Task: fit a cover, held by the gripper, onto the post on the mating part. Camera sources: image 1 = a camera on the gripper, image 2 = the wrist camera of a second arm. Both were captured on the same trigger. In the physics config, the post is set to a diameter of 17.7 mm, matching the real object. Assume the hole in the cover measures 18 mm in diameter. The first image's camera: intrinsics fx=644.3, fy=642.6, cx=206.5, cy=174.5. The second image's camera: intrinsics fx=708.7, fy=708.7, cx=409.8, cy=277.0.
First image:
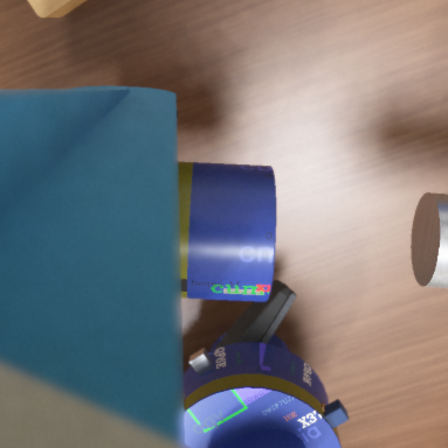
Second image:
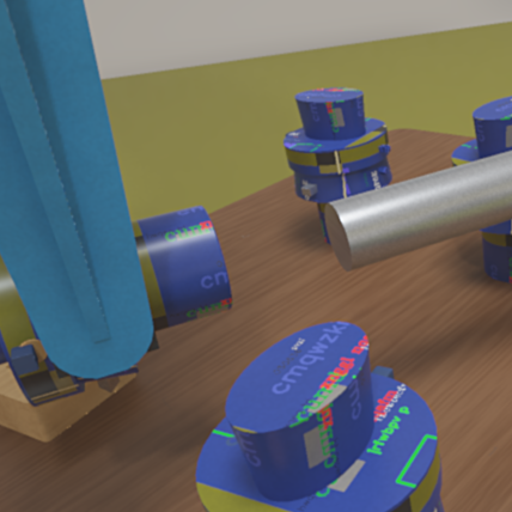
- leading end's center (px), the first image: [268, 233]
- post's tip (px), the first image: [424, 239]
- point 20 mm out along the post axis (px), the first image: [318, 230]
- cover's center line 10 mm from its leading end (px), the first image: [214, 230]
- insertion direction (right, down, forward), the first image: [1.00, 0.08, -0.04]
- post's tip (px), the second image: [338, 237]
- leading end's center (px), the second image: [216, 257]
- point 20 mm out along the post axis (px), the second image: [260, 261]
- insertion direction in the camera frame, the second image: [0.90, -0.30, 0.33]
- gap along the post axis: 29.6 mm
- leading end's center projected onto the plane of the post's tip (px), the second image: [335, 222]
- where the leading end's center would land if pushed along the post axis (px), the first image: [430, 246]
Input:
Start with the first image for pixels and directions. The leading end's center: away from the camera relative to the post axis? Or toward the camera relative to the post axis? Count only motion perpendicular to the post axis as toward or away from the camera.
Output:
toward
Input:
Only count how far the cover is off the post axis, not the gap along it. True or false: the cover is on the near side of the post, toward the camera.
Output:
True
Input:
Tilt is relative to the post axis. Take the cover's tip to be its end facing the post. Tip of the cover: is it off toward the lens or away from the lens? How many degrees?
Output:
Away from the lens, 2°
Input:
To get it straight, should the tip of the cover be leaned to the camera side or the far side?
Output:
Lean it 2° to the camera side.
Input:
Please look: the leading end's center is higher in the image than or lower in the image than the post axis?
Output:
lower
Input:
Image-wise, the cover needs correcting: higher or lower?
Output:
Higher
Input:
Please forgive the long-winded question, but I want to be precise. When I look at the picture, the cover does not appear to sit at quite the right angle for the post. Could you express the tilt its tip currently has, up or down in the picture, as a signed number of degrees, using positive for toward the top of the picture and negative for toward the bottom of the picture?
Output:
+2°
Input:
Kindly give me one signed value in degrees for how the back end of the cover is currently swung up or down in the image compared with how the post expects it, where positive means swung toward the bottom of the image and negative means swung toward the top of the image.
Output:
+2°
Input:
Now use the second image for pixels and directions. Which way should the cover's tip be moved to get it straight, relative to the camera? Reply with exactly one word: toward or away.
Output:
toward
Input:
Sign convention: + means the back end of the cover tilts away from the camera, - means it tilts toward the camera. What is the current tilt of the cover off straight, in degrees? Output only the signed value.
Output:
-2
